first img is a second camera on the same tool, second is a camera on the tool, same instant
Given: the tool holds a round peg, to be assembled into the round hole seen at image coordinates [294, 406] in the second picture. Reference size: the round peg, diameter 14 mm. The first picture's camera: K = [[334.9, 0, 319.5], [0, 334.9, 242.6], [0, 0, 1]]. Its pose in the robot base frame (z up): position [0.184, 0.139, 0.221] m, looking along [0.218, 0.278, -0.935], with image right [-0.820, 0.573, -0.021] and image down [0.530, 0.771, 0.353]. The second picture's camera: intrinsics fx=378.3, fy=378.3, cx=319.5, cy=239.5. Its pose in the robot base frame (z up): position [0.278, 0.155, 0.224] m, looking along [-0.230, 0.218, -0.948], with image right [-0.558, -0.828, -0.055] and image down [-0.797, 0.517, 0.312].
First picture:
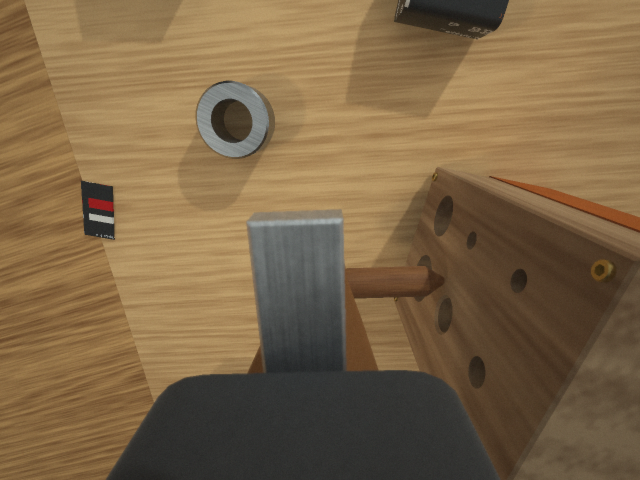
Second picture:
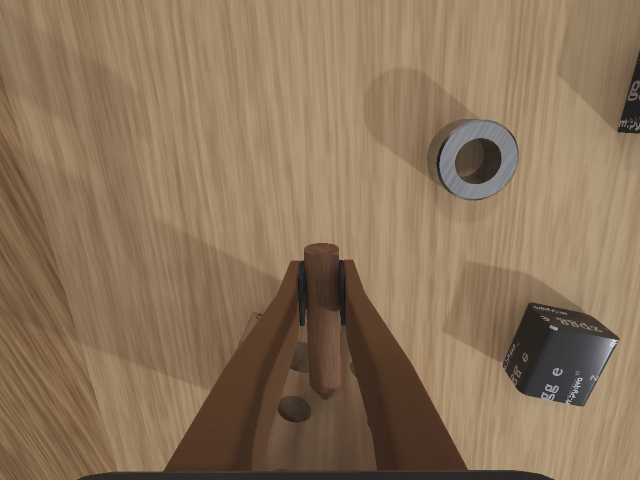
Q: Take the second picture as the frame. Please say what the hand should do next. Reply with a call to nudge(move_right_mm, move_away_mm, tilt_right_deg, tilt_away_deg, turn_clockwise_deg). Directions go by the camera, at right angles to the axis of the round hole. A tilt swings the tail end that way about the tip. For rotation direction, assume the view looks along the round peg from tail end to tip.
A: nudge(-12.2, -9.2, 14, 2, 0)
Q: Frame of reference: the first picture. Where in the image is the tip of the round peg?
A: (443, 280)
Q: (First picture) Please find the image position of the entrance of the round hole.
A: (442, 314)
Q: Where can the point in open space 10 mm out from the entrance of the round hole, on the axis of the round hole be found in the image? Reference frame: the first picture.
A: (421, 310)
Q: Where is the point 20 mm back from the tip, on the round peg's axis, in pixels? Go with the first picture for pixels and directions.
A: (399, 281)
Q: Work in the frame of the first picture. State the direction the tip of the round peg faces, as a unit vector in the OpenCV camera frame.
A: [1.00, -0.03, -0.03]
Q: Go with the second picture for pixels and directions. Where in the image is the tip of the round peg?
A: (325, 397)
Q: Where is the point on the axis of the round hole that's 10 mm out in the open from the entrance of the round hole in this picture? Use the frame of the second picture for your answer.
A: (299, 388)
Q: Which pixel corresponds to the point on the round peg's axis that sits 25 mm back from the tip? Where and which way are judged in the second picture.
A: (324, 350)
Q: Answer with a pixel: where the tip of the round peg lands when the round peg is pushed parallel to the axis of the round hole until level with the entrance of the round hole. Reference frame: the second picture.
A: (324, 399)
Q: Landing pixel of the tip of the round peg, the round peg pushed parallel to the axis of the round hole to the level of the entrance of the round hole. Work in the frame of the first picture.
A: (446, 281)
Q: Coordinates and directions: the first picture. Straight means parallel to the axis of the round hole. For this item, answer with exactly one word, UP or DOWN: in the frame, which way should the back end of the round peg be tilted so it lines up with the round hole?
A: UP
